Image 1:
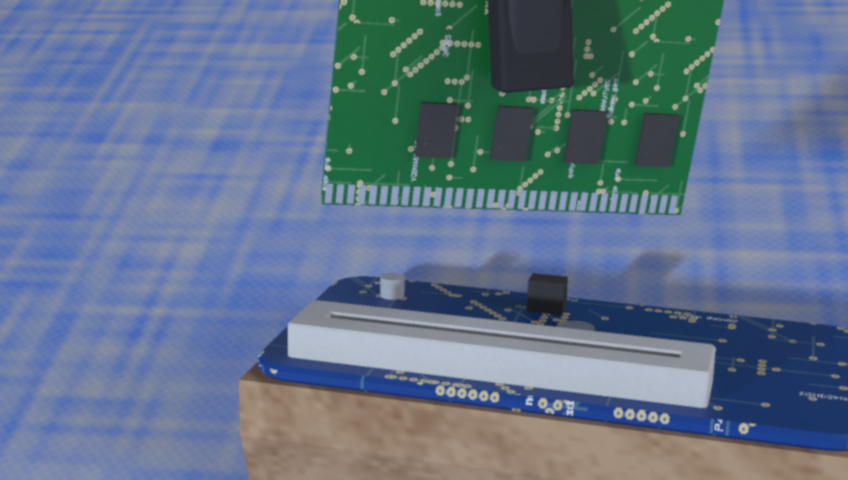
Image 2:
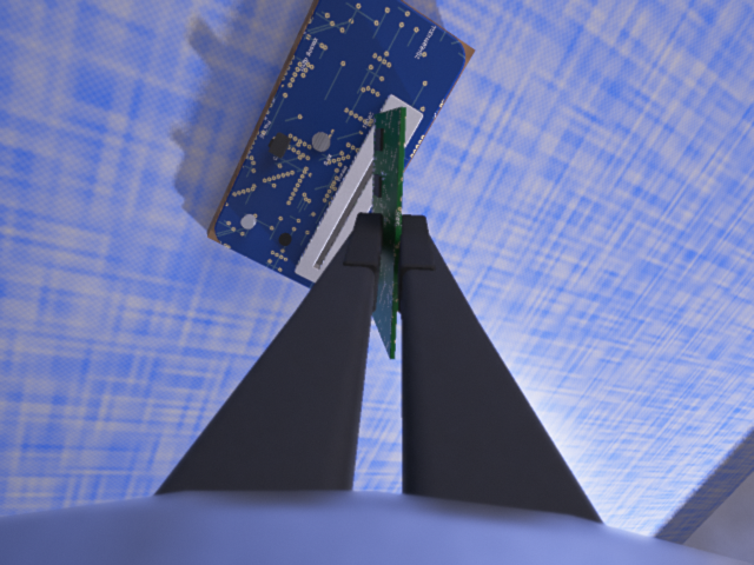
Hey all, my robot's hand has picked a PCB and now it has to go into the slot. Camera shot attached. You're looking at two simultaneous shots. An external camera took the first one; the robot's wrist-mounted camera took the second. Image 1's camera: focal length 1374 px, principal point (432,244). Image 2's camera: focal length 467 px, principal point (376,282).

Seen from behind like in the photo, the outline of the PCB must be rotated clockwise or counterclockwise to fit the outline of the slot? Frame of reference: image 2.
clockwise
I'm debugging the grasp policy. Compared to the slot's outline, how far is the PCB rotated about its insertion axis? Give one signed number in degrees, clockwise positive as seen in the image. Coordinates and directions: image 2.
-28°
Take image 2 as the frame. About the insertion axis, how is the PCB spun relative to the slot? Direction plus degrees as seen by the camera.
CCW 28°
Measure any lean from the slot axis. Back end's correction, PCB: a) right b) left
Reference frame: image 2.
b
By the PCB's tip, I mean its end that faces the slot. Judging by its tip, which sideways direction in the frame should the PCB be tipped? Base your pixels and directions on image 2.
Right
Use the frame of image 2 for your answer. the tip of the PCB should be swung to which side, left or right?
right
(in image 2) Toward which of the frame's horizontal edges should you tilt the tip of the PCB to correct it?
Toward the top edge
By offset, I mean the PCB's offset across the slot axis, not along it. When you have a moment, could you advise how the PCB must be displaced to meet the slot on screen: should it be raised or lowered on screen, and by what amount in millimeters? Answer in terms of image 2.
Raised, 1.7 mm
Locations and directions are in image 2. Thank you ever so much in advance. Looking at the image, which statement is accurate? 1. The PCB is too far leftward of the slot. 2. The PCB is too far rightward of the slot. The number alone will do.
2
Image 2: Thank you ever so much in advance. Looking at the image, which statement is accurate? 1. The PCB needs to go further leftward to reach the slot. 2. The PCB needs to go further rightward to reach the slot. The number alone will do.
1
